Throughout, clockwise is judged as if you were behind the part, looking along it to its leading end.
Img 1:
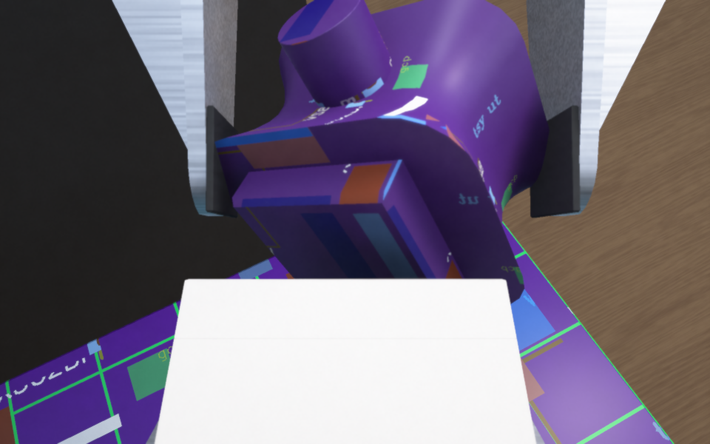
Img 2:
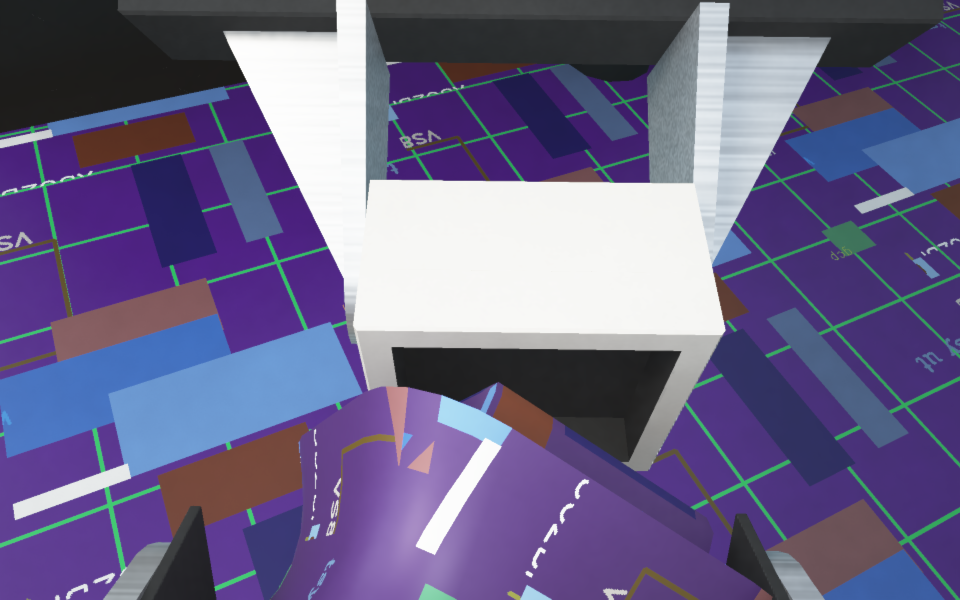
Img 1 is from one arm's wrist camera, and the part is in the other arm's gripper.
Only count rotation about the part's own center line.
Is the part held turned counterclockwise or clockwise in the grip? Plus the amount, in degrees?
28° clockwise
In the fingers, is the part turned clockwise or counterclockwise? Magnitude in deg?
28° clockwise
